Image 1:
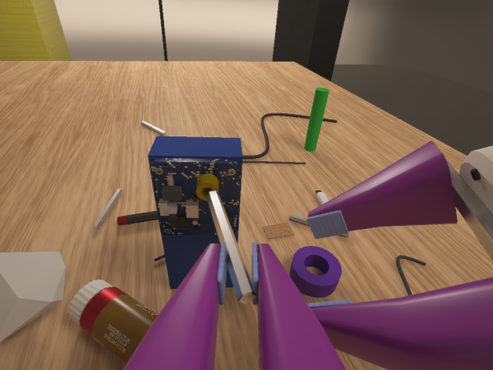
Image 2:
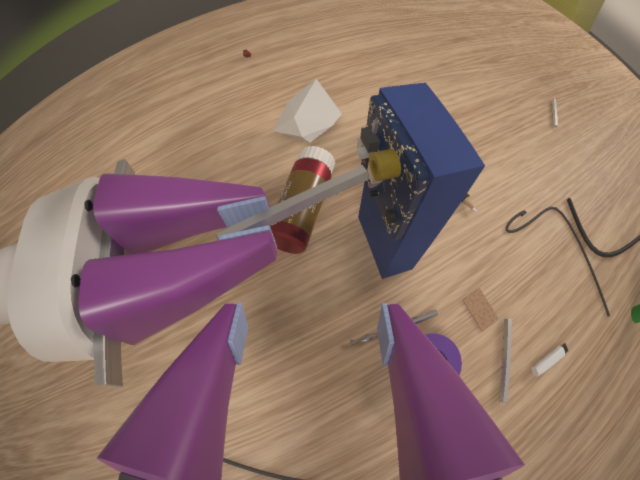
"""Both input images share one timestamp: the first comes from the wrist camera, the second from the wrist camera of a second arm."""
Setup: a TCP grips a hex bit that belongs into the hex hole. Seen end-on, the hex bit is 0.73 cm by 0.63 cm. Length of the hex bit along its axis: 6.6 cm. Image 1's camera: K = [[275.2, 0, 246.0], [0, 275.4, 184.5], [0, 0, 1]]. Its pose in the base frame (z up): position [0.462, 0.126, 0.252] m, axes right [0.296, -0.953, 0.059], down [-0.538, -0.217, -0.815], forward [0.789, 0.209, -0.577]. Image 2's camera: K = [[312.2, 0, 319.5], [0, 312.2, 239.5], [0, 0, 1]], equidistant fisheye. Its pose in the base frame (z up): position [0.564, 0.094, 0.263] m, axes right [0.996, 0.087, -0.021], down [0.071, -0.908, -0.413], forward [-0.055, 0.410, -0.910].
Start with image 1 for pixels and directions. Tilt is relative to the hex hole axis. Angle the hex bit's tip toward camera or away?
toward
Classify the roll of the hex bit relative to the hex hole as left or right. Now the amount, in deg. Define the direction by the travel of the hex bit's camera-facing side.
3 degrees left
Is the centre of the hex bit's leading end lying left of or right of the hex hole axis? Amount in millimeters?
3.1 mm right
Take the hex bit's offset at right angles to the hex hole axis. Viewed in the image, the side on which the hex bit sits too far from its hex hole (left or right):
Right
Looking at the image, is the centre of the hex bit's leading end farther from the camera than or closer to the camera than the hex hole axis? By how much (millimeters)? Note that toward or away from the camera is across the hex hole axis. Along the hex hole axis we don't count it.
2.4 mm closer
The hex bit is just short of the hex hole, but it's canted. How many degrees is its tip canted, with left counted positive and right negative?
+13°
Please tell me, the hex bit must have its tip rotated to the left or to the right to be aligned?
To the right.
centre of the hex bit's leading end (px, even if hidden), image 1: (212, 195)
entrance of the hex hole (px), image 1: (207, 192)
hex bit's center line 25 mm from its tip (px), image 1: (222, 225)
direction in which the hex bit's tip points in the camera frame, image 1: [-0.29, -0.55, 0.78]
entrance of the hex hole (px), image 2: (374, 167)
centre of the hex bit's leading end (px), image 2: (365, 172)
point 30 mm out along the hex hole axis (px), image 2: (308, 183)
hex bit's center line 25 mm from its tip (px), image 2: (312, 196)
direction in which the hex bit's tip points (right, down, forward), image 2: [0.87, -0.44, 0.20]
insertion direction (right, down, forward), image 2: [0.96, -0.26, 0.10]
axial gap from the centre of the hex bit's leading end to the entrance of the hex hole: 5.9 mm
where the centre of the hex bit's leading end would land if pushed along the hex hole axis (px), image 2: (377, 169)
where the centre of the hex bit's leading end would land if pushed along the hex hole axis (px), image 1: (213, 189)
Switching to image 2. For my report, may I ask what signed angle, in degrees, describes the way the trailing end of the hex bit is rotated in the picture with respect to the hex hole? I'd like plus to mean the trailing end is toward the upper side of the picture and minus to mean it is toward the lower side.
-10°
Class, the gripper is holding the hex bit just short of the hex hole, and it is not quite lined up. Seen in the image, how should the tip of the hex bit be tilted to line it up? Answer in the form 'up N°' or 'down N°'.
down 10°
